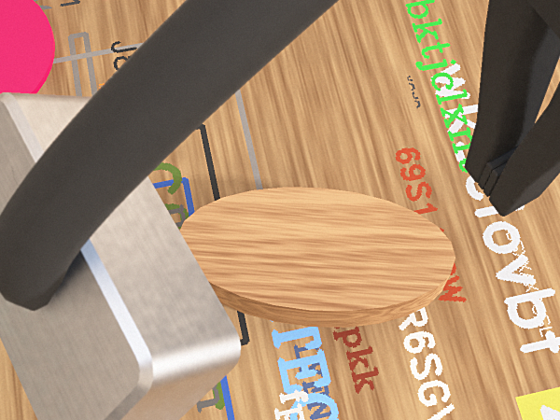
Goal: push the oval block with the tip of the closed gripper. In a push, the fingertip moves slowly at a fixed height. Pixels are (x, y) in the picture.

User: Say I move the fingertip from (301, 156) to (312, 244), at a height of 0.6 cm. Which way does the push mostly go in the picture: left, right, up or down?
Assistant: down

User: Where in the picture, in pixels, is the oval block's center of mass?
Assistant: (315, 257)

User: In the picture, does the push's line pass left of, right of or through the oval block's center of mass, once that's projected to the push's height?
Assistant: Through it

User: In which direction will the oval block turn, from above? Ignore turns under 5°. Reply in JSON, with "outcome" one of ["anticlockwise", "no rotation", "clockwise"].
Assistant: {"outcome": "no rotation"}
